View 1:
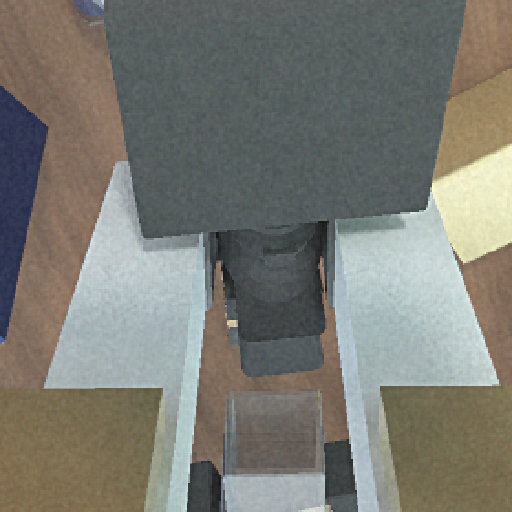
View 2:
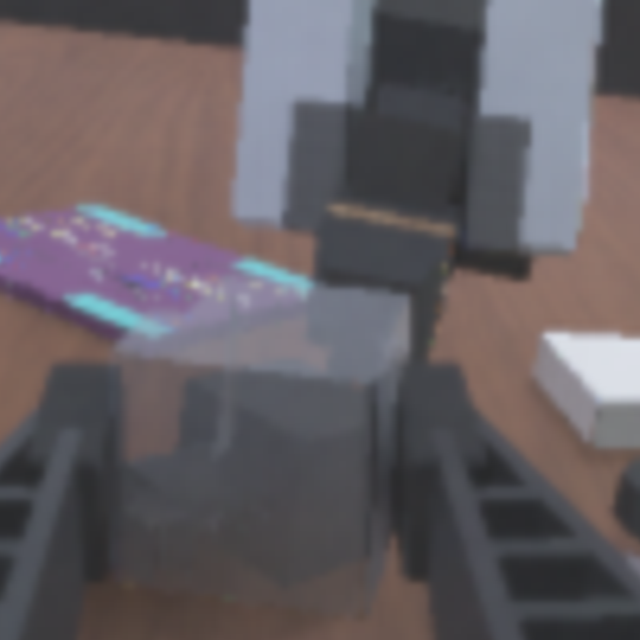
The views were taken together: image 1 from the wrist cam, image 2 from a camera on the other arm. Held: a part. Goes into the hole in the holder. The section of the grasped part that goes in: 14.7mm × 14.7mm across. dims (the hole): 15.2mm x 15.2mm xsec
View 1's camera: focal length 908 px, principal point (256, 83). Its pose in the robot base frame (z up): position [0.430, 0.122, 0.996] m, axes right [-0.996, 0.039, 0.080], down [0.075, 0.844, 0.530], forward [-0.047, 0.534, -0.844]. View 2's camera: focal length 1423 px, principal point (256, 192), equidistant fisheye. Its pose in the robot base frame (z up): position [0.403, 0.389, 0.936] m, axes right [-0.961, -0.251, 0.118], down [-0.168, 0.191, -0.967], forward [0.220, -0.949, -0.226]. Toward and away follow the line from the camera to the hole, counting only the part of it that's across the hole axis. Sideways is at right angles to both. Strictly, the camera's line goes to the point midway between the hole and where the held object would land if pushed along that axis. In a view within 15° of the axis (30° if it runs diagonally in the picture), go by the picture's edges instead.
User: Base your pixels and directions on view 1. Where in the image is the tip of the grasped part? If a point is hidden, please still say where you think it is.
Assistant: (269, 313)
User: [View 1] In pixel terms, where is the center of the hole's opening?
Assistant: (273, 430)
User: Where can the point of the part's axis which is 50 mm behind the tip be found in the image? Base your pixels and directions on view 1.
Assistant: (267, 110)
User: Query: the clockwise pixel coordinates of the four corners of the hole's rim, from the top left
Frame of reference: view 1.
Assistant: (233, 395), (313, 394), (317, 467), (231, 469)
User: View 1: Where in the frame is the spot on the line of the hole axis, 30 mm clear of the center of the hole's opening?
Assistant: (269, 319)
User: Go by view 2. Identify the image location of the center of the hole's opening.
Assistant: (312, 374)
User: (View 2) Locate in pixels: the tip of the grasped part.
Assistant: (364, 316)
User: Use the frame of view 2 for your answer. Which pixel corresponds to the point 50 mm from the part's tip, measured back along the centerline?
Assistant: (436, 150)
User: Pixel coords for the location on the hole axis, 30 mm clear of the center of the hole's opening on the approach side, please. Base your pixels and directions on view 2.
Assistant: (369, 283)
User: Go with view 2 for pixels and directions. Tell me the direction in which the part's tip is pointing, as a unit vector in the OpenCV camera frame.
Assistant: [-0.27, 0.40, -0.87]
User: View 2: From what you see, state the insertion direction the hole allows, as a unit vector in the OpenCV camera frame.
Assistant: [-0.25, 0.23, -0.94]
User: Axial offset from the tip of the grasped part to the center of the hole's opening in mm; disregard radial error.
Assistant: 28 mm
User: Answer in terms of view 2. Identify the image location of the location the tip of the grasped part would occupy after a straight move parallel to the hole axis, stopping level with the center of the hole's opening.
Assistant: (310, 406)
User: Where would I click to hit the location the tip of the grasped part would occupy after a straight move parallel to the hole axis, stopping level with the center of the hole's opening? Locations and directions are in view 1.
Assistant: (273, 414)
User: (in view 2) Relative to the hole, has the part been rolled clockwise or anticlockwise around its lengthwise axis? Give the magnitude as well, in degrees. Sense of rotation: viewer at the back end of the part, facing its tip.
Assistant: Anticlockwise, 6°
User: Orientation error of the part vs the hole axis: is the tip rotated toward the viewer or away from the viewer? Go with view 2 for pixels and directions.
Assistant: Away
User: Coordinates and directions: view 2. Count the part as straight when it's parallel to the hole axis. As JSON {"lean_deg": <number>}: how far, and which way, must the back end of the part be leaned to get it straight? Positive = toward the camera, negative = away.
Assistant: {"lean_deg": -10}
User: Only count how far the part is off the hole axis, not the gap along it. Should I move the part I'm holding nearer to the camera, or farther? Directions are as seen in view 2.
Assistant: I should move it nearer.
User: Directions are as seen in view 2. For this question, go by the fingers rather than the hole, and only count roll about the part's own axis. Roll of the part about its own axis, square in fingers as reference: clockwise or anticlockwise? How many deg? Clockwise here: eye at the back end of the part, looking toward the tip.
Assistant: Anticlockwise, 6°
